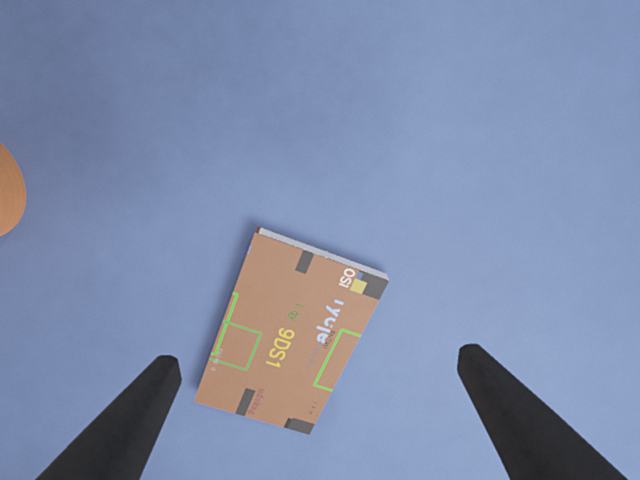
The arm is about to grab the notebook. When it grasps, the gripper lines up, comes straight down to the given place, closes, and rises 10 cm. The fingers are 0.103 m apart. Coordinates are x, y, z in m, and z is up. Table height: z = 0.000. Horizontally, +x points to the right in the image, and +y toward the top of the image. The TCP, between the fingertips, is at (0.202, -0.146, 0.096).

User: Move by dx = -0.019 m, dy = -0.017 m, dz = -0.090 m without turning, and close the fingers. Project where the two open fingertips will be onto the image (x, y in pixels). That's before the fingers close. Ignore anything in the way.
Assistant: (201, 292) and (370, 286)

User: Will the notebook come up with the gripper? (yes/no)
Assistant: no
